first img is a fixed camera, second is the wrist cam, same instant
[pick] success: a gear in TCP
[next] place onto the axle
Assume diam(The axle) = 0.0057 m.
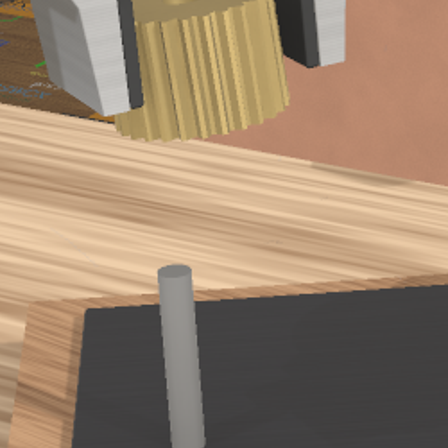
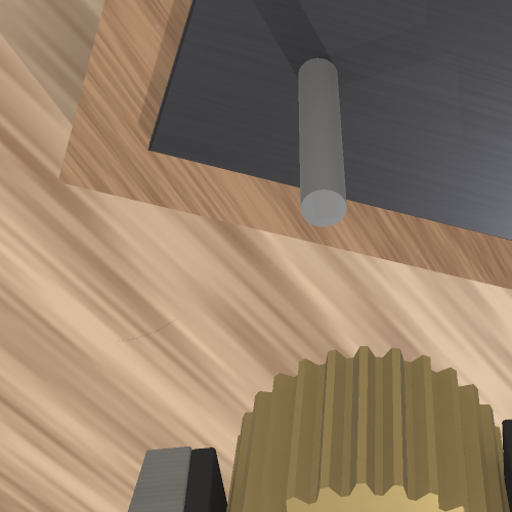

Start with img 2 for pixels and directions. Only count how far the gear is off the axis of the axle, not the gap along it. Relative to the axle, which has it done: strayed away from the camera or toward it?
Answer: away
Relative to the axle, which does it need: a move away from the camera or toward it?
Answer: toward
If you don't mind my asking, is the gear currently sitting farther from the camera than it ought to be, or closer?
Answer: farther
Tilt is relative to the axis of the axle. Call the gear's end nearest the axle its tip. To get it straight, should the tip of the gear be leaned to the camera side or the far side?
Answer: Lean it 5° to the camera side.
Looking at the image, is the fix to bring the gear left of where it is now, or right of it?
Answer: The fix is to bring it left.
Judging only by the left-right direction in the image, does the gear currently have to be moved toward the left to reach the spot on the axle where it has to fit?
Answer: Yes
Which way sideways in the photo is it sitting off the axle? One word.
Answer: right
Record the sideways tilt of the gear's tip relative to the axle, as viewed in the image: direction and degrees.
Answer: Right, 4°
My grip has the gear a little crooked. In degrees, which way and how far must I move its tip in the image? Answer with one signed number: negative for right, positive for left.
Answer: 4°
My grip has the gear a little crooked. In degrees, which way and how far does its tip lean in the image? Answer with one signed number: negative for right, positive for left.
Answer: -4°
